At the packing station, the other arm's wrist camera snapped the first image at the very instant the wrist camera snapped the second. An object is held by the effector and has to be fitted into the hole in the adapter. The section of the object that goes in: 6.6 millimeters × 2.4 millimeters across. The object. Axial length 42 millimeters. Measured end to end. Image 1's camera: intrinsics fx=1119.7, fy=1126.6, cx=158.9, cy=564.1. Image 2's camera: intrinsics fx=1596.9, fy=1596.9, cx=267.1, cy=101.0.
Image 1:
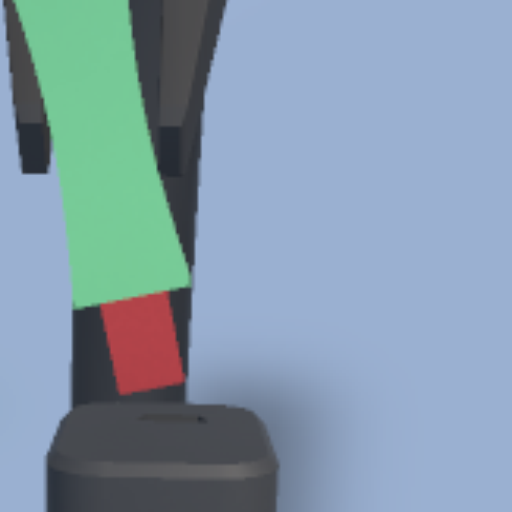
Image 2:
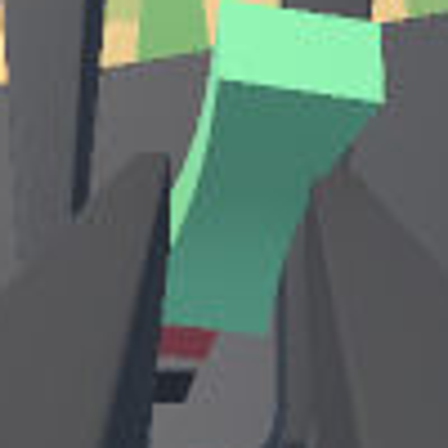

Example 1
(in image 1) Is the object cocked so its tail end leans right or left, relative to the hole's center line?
Left
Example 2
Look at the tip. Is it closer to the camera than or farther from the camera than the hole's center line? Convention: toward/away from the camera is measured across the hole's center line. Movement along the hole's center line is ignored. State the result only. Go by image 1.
Closer
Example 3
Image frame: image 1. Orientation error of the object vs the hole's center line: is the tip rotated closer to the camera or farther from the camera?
Farther
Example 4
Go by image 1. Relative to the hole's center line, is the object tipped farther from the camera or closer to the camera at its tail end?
Closer
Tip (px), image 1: (152, 385)
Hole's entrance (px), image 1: (172, 418)
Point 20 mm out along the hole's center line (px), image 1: (176, 214)
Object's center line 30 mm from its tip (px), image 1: (86, 61)
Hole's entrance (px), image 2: (154, 385)
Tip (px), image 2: (178, 345)
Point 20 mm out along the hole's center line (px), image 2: (145, 288)
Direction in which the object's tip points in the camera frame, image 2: [-0.24, 0.58, 0.78]
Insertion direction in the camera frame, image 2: [-0.03, 0.53, 0.85]
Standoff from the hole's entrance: 4 mm
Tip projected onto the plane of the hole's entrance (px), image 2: (178, 362)
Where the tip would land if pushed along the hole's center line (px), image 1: (151, 422)
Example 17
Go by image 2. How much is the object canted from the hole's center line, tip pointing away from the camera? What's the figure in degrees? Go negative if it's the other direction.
-4
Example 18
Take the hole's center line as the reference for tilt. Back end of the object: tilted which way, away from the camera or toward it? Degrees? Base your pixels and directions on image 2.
Away from the camera, 4°
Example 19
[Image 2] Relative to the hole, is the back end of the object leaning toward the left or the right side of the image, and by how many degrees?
Toward the right side, 13 degrees
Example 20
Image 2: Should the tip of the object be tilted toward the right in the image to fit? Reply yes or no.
yes
